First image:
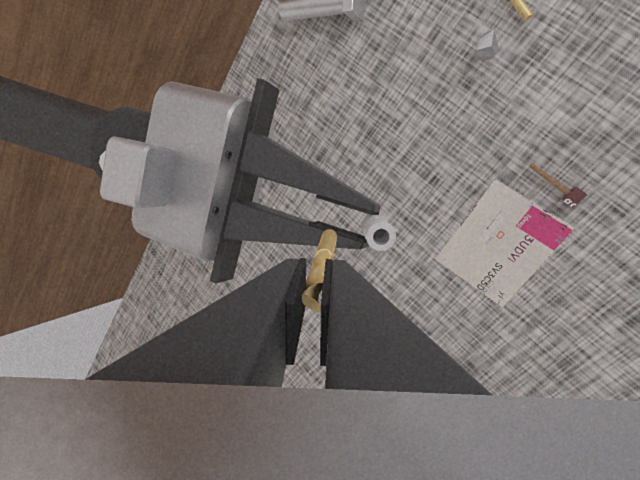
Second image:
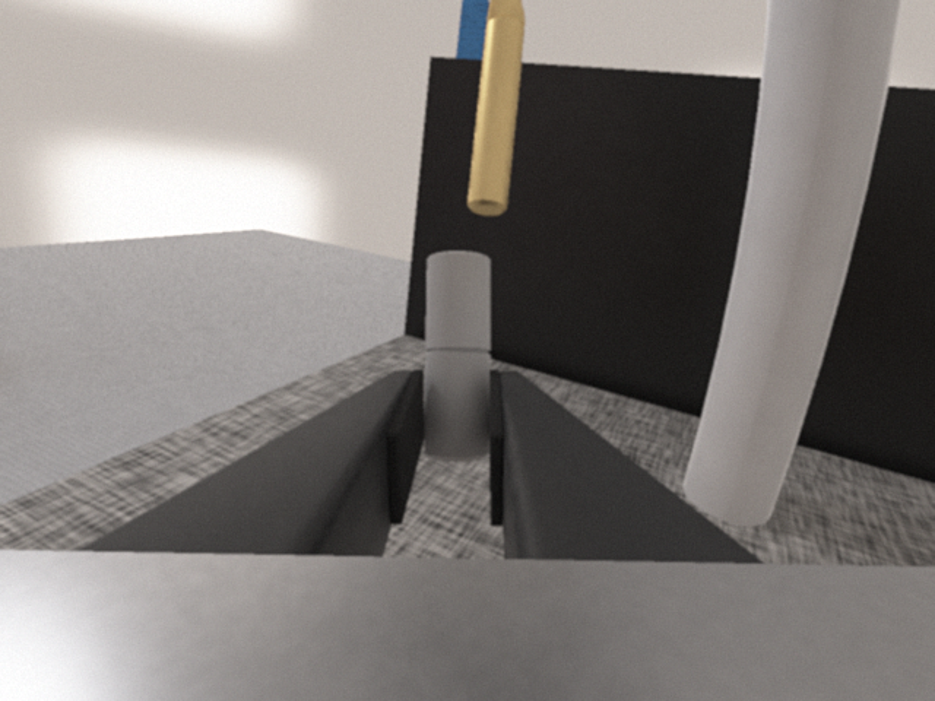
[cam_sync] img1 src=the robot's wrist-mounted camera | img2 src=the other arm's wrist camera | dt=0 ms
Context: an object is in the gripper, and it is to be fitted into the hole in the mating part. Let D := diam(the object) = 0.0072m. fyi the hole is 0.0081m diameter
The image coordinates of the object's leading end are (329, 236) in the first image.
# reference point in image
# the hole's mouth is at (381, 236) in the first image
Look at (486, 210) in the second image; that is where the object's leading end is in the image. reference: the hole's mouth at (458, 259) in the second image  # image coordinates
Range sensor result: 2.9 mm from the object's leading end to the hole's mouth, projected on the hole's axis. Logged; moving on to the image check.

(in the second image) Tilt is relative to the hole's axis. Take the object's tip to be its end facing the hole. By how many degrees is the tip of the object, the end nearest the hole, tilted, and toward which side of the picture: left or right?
5.4° to the left
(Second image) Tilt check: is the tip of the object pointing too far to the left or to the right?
left
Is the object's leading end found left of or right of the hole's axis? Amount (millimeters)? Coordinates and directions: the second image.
right, 5.6 mm
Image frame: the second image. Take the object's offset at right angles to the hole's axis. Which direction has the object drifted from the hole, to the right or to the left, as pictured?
It has drifted to the right.
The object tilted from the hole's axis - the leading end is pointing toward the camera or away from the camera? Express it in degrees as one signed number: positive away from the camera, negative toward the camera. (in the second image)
+1.0
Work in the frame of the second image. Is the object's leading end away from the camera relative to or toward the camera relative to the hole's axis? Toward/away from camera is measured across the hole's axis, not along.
toward
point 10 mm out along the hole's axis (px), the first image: (383, 240)
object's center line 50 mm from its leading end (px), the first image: (320, 270)
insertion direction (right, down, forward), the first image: [0.05, -0.16, 0.99]
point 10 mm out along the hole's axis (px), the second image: (459, 216)
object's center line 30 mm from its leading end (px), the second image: (502, 53)
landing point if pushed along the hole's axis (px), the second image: (486, 225)
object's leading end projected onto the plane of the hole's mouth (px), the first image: (329, 235)
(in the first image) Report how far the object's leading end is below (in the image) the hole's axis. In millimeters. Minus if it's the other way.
-0.5
